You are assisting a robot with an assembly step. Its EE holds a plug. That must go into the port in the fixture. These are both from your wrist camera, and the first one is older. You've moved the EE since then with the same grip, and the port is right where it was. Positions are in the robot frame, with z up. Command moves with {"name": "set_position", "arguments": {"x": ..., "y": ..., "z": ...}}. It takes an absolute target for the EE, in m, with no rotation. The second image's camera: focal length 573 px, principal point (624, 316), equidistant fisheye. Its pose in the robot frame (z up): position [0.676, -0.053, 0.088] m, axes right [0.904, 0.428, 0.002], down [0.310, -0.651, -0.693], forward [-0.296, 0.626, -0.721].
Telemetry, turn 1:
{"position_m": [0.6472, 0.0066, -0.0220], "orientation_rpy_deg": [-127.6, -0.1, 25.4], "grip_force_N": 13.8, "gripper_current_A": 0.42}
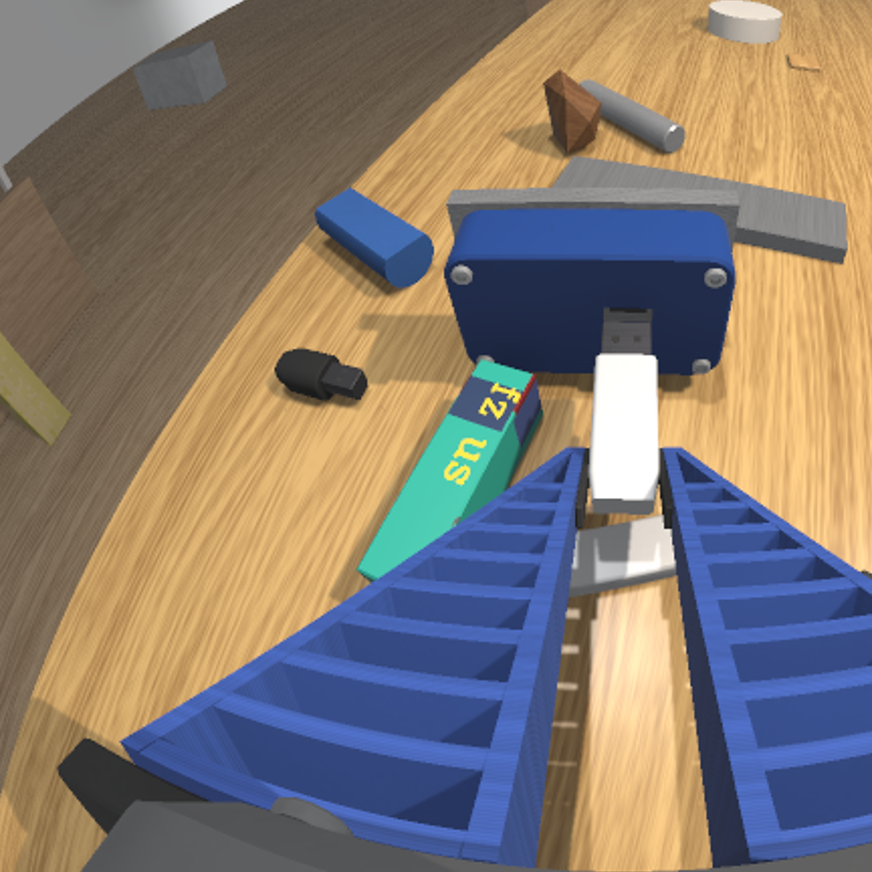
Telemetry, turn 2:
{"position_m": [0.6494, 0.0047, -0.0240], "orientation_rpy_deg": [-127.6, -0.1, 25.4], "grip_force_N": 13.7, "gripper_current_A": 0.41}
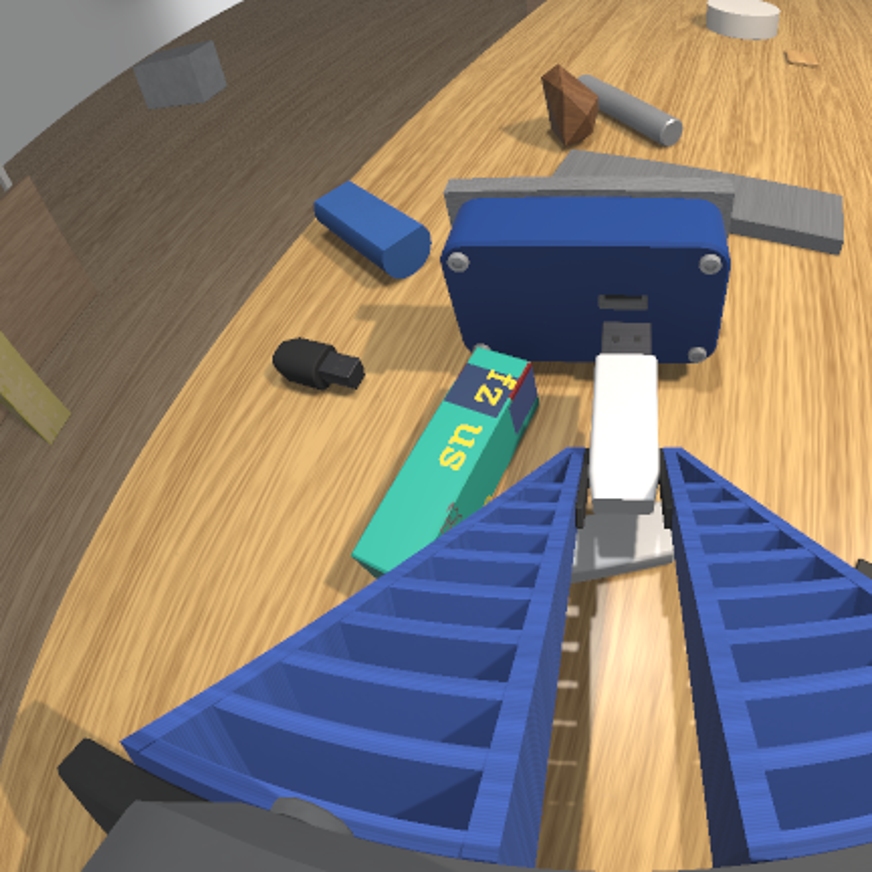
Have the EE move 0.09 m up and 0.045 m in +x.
{"name": "set_position", "arguments": {"x": 0.6944, "y": 0.0047, "z": 0.0660}}
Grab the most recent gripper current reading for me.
0.41 A
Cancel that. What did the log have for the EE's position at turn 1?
[0.6472, 0.0066, -0.0220]
